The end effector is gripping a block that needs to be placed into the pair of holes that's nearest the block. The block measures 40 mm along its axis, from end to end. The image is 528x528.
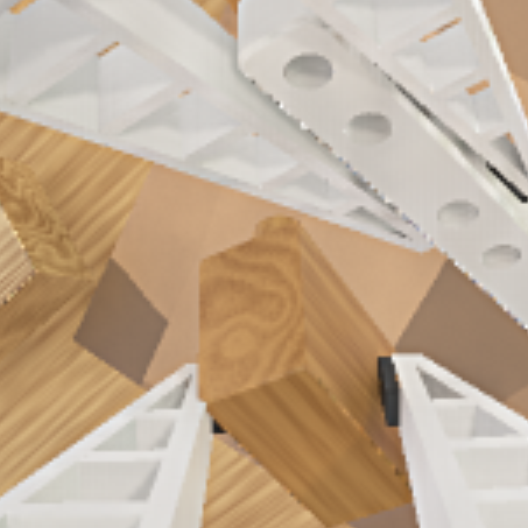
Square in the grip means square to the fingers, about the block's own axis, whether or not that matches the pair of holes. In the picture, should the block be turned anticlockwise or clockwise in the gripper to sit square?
clockwise
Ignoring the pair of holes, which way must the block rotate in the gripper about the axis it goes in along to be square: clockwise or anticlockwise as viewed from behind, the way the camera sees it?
clockwise
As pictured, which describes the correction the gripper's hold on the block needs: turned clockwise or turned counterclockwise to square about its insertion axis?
It needs to be turned clockwise.
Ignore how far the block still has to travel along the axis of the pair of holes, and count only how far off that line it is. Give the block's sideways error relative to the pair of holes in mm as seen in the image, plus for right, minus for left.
-8 mm
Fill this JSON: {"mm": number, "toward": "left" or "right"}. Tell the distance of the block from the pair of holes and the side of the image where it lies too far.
{"mm": 8, "toward": "left"}
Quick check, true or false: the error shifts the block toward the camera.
False
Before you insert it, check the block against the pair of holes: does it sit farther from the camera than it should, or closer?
Farther
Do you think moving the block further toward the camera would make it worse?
No
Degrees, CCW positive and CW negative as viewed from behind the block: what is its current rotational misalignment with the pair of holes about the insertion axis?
-9°
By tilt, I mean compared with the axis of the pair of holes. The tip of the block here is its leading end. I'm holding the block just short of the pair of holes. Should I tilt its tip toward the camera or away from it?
Toward the camera.
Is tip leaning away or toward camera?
away
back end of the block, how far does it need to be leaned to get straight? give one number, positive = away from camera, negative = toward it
+7°
